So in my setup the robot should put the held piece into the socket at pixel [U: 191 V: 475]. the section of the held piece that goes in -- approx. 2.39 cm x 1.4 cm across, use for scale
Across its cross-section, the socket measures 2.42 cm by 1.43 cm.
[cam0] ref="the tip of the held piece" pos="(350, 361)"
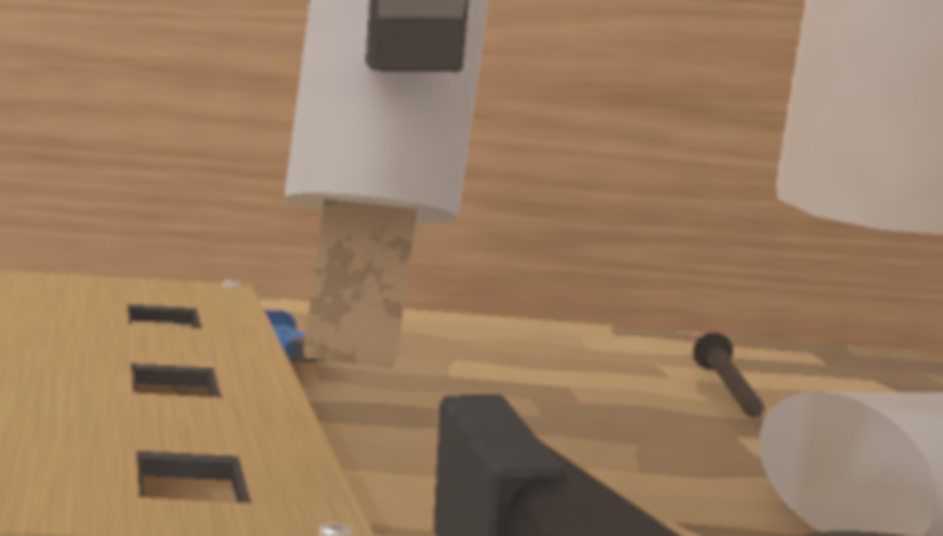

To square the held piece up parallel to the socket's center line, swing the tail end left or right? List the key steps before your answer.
Tip at (350, 361)
30 mm back along its center line: (376, 171)
If it were straight, that would be at (368, 170)
The difference has a component of 8.6 px right
At about 6.49 px/mm, that's 8.6 / 6.49 = 1.3 mm
Its tail end leans asin(1.3 / 30) = 2° that way, so its tip points left
=> Left

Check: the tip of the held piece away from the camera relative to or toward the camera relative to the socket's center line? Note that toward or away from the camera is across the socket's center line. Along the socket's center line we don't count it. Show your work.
Tip at (350, 361), socket at (191, 475)
Gap along the axis ≈ 14.4 mm
Pushed straight in, it lands at (341, 448)
Its miss has a component of 39.7 px away from the camera
Scale that way ≈ 1.66 px/mm
Offset = 39.7 / 1.66 = 23.9 mm
=> Away

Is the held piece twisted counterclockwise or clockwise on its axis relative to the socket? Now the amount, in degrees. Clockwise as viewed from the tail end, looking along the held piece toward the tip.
Clockwise, 10°

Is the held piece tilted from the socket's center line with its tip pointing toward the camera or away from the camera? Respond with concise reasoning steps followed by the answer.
If it were straight, the held piece would be seen about 79° from end-on
It's seen about 89° from end-on
Its tail end leans 89 - 79 = 10° away from the camera, so its tip points toward the camera
=> Toward

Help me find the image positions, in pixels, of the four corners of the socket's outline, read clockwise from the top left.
(141, 451), (233, 457), (245, 501), (145, 496)

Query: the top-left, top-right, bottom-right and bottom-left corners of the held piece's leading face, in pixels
(305, 357), (311, 354), (391, 365), (392, 368)

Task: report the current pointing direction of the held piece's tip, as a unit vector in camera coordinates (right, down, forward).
[-0.12, 0.99, 0.11]

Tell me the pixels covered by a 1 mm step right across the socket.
6.7

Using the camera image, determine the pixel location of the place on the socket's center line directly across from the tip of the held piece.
(198, 381)
